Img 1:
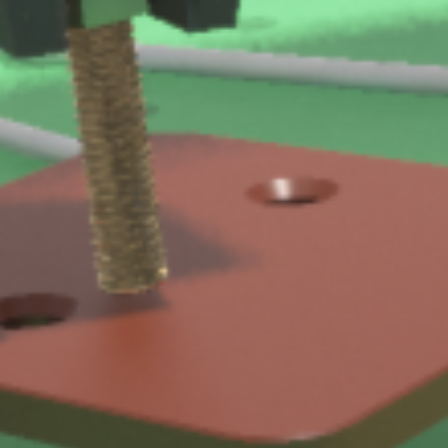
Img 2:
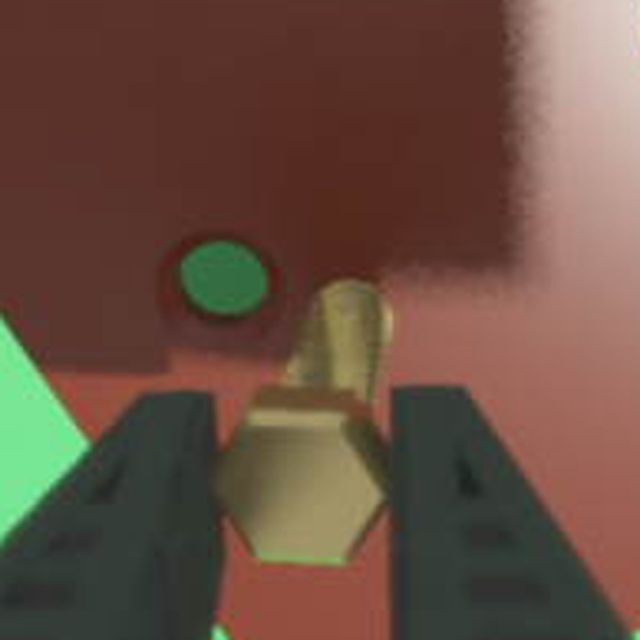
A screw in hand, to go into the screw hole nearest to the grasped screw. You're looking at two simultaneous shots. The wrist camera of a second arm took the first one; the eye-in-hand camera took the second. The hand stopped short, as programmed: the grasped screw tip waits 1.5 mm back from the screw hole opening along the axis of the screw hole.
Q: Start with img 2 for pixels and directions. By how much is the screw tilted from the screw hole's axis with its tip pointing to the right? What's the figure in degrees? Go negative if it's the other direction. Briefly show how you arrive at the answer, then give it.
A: Tip at [351, 319]
30 mm back along its center line: [308, 460]
If it were straight, that would be at [334, 462]
The difference has a component of 26.5 px to the left
At about 13.03 px/mm, that's 26.5 / 13.03 = 2.0 mm
Its back end leans asin(2.0 / 30) = 4° that way, so its tip points to the right
Final answer: +4
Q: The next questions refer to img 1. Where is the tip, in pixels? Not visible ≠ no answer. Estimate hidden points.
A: [133, 283]
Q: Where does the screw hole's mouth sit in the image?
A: [27, 311]
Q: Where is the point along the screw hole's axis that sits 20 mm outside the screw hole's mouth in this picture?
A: [10, 131]
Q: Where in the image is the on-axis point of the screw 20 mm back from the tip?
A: [109, 105]
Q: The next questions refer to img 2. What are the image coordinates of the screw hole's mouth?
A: [219, 292]
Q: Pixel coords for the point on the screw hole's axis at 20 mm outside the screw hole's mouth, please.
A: [193, 378]
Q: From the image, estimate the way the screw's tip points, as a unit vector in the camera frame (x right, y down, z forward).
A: [0.19, -0.45, 0.87]
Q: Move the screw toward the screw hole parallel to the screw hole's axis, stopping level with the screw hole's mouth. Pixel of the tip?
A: [352, 313]
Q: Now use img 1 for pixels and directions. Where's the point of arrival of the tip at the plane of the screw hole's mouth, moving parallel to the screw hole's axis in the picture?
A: [134, 296]
